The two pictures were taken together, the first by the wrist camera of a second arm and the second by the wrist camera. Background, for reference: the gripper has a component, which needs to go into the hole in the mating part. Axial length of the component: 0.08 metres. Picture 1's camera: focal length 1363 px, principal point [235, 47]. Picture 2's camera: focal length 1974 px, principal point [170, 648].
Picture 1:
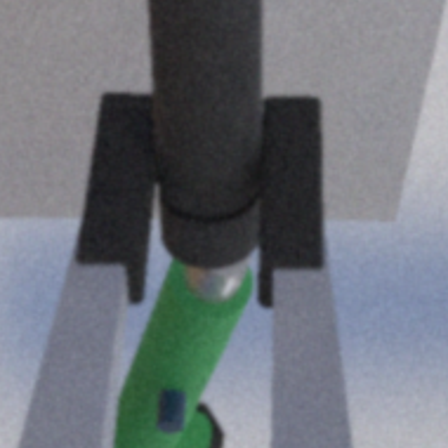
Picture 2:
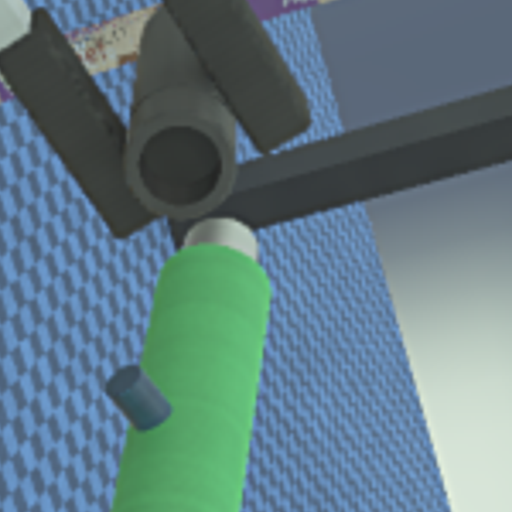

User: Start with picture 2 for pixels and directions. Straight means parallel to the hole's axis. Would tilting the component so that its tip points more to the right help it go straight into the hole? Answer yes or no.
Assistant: no

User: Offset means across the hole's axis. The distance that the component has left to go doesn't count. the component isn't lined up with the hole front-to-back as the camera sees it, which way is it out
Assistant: back, away from the camera

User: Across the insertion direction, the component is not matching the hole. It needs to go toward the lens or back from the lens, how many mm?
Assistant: Toward the lens, 4.6 mm.

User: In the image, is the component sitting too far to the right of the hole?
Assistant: Yes

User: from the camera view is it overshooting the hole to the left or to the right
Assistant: to the right

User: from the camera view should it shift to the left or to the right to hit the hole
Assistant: to the left

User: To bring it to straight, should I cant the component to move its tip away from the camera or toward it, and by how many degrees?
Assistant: Tip away from the camera, 17.4°

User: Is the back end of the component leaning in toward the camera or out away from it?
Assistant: away

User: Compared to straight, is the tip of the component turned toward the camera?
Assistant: Yes
